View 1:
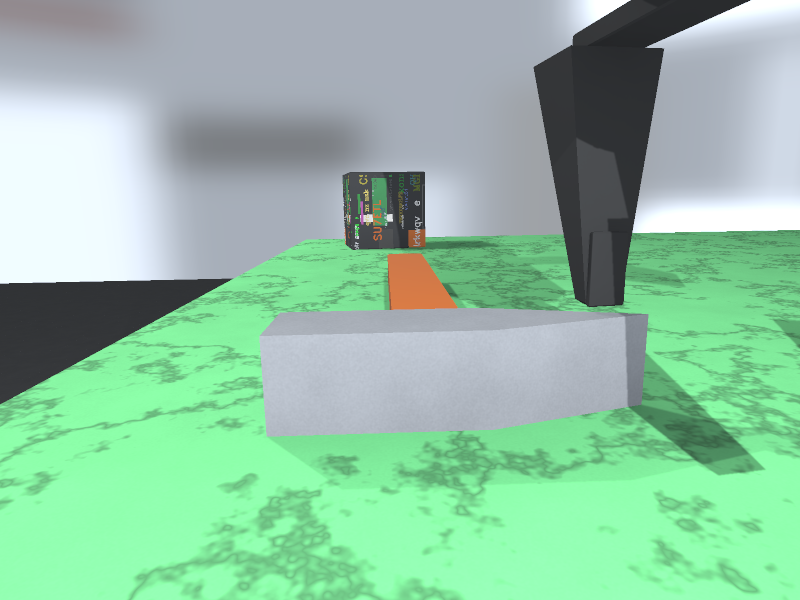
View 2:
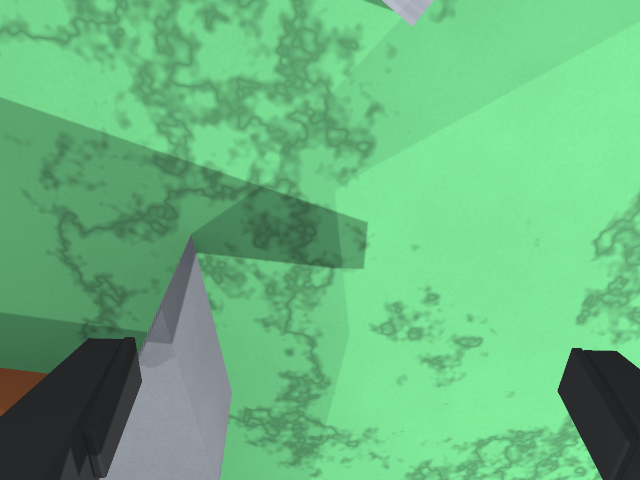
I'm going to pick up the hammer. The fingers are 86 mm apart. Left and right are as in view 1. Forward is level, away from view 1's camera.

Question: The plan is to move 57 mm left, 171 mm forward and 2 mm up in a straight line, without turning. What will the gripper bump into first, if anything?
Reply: Nothing
